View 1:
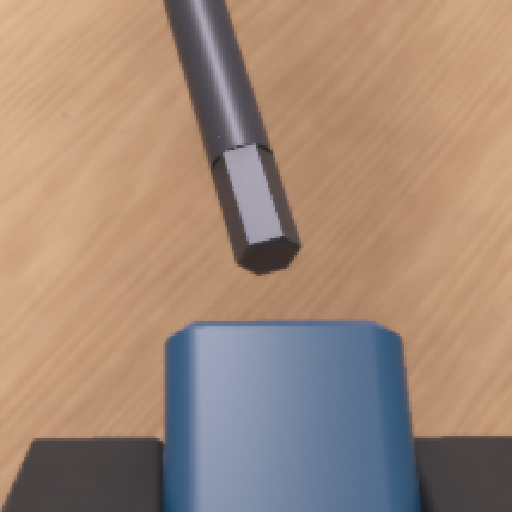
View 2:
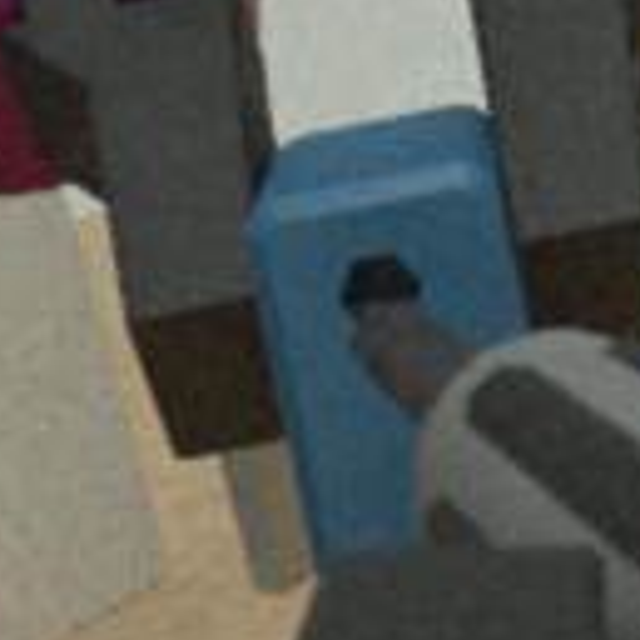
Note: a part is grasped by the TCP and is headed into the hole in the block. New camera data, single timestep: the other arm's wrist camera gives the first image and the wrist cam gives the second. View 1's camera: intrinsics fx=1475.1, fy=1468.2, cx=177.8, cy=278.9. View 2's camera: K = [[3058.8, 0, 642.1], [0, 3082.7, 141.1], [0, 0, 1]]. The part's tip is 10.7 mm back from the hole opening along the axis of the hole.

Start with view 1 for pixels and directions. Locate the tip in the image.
(270, 259)

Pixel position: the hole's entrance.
(284, 363)

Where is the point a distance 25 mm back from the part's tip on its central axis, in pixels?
(204, 37)

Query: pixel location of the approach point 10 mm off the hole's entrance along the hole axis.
(279, 258)

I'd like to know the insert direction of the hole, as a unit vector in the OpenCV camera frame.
[0.00, 0.82, -0.57]

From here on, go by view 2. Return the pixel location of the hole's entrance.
(380, 293)

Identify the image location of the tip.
(388, 338)

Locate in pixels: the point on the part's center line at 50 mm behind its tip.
(561, 478)

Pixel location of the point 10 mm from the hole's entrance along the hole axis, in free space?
(376, 321)

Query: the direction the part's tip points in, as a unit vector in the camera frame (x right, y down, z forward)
[-0.25, -0.07, 0.97]

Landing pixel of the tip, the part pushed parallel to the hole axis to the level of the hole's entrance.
(393, 307)

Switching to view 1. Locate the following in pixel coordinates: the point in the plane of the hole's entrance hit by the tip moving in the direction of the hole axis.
(275, 371)

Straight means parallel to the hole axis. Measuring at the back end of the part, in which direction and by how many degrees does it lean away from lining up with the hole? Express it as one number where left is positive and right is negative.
+12°

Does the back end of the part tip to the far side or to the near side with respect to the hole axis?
near side

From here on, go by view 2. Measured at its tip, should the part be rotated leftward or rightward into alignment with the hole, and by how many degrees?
Rightward, 11°
